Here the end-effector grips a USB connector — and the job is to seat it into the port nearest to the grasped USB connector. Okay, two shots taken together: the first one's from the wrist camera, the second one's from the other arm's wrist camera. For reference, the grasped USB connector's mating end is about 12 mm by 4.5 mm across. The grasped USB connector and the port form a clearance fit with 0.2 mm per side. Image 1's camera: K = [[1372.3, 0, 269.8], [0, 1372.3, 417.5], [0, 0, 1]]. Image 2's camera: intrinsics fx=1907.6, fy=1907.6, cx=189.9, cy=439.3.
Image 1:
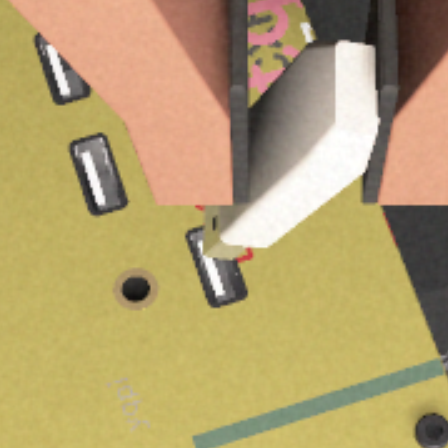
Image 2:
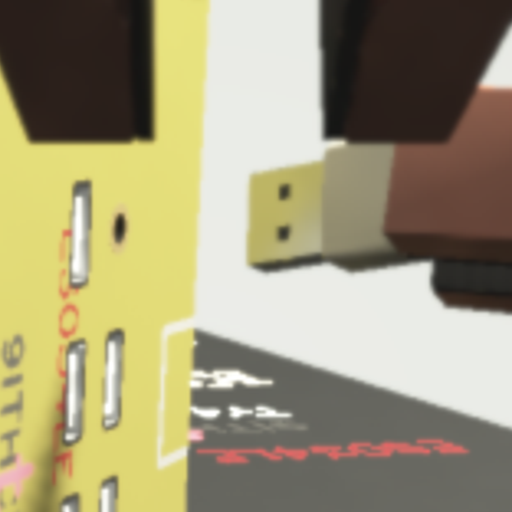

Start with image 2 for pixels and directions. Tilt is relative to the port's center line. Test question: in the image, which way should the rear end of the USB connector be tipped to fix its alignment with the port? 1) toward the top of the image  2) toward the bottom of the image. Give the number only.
2

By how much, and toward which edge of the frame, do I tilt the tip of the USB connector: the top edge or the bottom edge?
11.6° toward the top edge

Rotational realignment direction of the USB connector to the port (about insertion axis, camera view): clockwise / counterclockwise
counterclockwise

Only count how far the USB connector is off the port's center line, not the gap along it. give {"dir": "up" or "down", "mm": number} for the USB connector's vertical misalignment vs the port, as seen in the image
{"dir": "up", "mm": 3.0}

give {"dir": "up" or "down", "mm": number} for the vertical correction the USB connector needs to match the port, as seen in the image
{"dir": "down", "mm": 3.0}

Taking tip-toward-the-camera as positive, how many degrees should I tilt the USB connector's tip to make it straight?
16.7 degrees

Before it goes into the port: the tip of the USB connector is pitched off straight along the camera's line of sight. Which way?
Away from the lens
